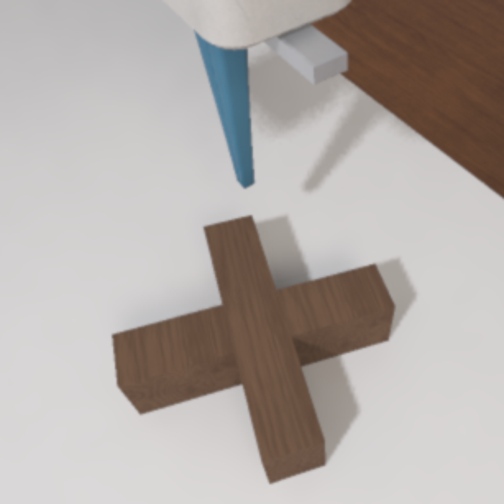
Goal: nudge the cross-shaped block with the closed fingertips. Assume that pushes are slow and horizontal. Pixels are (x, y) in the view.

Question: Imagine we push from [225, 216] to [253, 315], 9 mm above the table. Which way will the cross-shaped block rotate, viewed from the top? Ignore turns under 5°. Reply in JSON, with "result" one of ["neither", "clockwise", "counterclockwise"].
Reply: {"result": "neither"}
